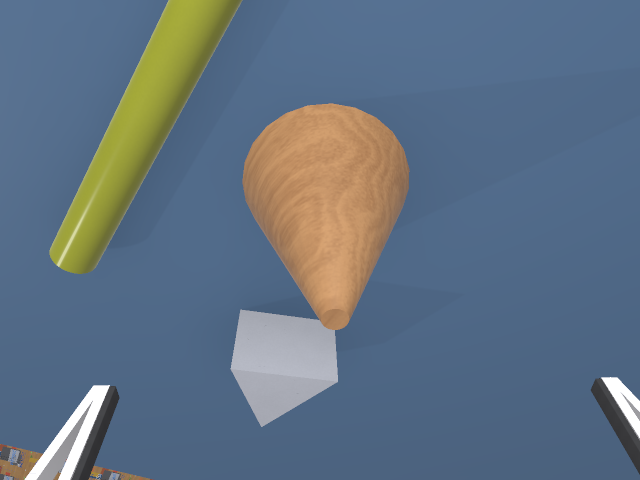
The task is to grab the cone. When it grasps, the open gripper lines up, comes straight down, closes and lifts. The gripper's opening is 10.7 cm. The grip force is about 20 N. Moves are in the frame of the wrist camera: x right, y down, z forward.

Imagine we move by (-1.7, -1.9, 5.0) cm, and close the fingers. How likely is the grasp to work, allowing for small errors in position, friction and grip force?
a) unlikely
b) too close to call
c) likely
b

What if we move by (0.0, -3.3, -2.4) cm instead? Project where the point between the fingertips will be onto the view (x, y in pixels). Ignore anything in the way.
(366, 241)

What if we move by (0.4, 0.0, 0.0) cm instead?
(375, 387)
